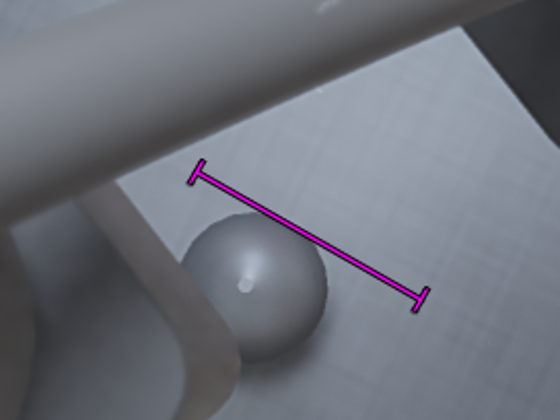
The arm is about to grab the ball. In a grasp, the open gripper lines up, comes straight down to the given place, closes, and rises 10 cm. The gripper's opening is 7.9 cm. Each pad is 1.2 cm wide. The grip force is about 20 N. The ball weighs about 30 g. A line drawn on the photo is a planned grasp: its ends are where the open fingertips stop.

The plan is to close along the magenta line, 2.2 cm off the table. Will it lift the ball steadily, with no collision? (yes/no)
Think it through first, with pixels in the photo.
Open fingertips: [196, 172] and [420, 299]
Way in: clear.
The fingers overlap it by 1.6 cm from their tips.
They only catch its edge, so the first finger pushes it aside.
Answer: no
